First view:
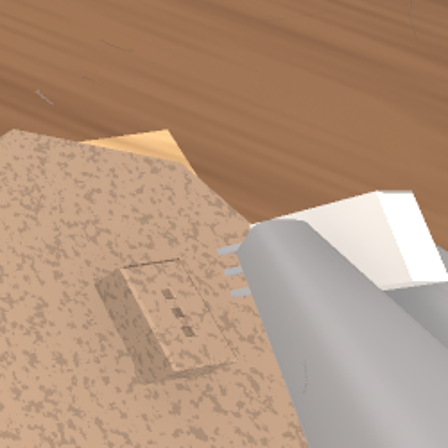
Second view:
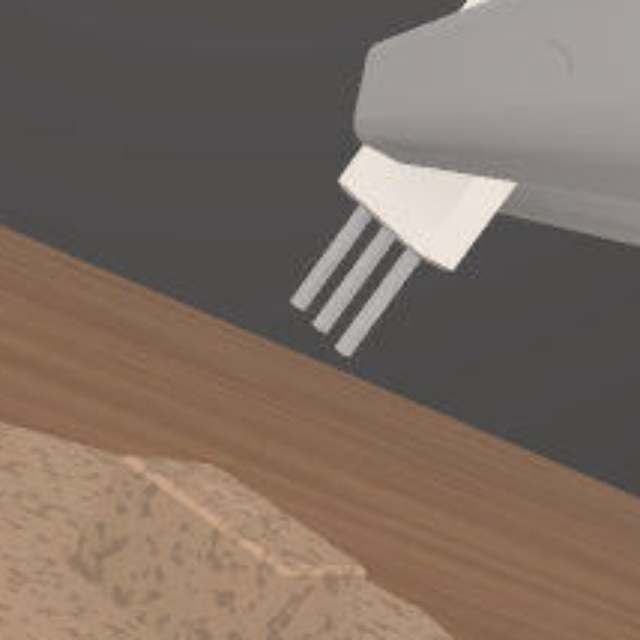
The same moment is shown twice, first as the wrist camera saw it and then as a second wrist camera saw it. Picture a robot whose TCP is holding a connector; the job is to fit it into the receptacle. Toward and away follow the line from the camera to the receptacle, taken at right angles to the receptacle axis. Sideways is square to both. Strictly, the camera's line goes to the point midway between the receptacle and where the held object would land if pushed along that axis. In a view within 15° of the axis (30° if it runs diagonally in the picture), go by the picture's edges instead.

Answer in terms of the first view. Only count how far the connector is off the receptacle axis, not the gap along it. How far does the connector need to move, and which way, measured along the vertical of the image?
1 mm toward the bottom
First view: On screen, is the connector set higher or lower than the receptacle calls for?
higher
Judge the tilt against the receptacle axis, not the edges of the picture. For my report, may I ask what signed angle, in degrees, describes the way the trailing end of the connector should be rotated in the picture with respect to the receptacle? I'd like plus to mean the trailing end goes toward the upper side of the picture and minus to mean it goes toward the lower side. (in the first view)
+11°
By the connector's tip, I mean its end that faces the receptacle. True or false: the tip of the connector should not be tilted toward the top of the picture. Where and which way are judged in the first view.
True
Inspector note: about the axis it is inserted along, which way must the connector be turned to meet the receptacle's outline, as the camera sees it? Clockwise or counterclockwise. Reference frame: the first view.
counterclockwise
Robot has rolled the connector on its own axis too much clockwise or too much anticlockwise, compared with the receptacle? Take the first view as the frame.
clockwise
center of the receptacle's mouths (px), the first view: (178, 311)
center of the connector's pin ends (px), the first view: (227, 272)
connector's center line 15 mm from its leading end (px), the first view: (327, 252)
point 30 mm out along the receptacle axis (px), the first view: (339, 225)
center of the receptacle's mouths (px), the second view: (247, 510)
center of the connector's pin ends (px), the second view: (319, 328)
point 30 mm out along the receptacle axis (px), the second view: (464, 73)
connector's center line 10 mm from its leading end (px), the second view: (414, 198)
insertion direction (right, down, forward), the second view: [-0.45, 0.89, 0.02]
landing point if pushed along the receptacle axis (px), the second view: (233, 501)
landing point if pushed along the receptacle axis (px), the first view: (173, 302)
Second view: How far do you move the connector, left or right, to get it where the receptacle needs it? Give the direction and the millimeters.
1 mm right
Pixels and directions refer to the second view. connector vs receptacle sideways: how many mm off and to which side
1 mm, left
